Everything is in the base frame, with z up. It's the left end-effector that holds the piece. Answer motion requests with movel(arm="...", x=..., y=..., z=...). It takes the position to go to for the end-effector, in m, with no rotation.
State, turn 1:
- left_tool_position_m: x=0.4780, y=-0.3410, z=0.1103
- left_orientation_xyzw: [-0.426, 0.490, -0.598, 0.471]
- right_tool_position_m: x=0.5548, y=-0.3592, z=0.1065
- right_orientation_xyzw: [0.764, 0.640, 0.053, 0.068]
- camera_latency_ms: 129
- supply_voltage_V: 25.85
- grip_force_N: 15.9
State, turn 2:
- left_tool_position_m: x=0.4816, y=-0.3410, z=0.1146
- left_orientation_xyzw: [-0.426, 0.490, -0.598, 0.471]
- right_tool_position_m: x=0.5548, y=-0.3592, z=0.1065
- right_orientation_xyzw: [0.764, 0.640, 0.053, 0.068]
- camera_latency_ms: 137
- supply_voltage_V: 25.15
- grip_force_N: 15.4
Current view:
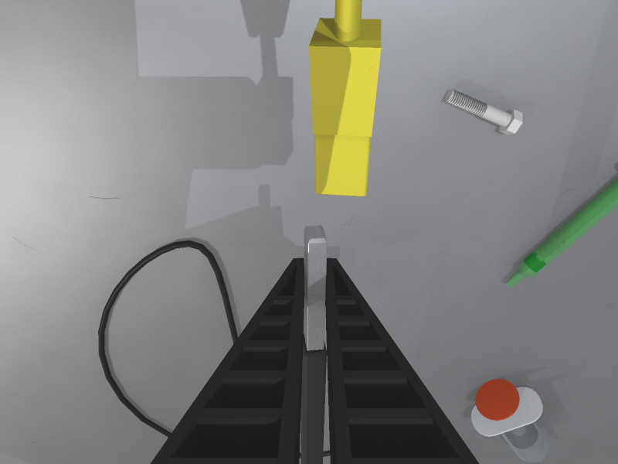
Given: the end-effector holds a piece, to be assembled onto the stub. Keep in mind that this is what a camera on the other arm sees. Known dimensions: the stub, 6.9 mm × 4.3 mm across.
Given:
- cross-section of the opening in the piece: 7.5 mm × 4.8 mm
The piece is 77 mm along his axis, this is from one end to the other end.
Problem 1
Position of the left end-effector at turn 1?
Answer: x=0.4780, y=-0.3410, z=0.1103
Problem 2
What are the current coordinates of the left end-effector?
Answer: x=0.4816, y=-0.3410, z=0.1146
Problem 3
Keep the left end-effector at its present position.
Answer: movel(arm="left", x=0.4816, y=-0.3410, z=0.1146)
